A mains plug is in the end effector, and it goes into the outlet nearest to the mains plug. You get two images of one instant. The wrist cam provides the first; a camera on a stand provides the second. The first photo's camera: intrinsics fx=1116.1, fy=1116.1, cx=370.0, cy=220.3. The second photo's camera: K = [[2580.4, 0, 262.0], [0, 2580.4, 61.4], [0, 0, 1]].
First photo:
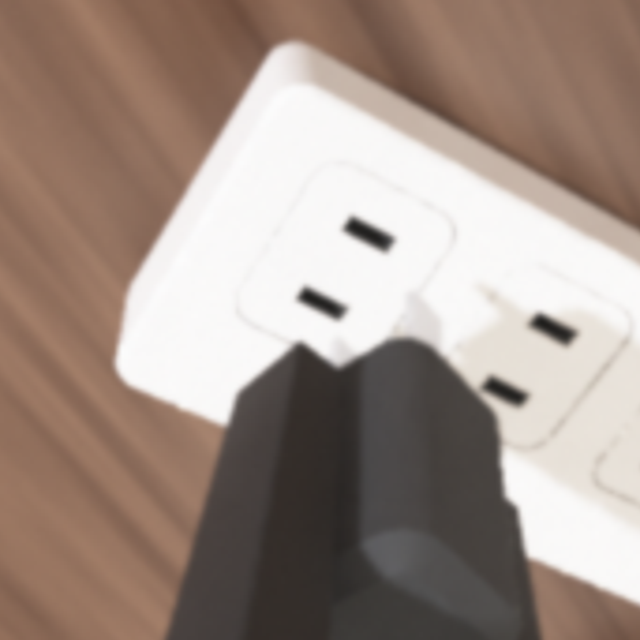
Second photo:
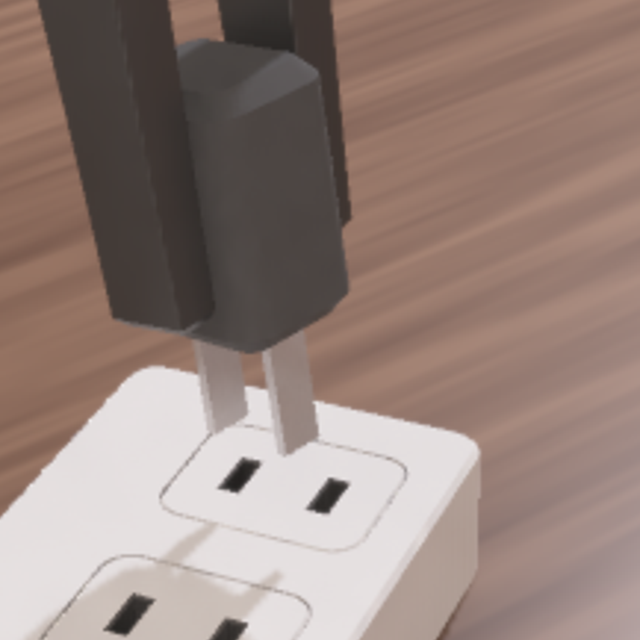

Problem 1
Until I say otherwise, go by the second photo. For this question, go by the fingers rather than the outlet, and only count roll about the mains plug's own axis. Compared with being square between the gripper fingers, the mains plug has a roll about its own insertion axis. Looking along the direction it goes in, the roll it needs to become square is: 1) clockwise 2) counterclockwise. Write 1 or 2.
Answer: 2
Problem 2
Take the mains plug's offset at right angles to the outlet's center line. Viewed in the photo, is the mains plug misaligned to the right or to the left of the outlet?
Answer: Left
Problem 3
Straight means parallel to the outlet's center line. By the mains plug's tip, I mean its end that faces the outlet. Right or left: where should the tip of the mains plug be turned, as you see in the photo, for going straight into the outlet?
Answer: left
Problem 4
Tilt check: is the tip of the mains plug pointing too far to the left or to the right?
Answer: right
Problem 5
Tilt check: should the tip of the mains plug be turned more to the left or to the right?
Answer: left
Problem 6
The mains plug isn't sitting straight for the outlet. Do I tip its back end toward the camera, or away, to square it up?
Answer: Toward
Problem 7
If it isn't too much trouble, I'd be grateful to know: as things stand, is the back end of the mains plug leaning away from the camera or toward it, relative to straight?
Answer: Away
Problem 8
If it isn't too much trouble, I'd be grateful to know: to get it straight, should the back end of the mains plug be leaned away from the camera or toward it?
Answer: Toward
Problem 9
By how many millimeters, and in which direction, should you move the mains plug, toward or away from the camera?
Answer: 4.8 mm away from the camera
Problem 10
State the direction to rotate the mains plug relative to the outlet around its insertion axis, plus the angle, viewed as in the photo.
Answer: counterclockwise, 19.3°
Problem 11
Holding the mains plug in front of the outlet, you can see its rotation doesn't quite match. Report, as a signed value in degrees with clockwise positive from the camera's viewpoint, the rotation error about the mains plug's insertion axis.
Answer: +19.3 degrees
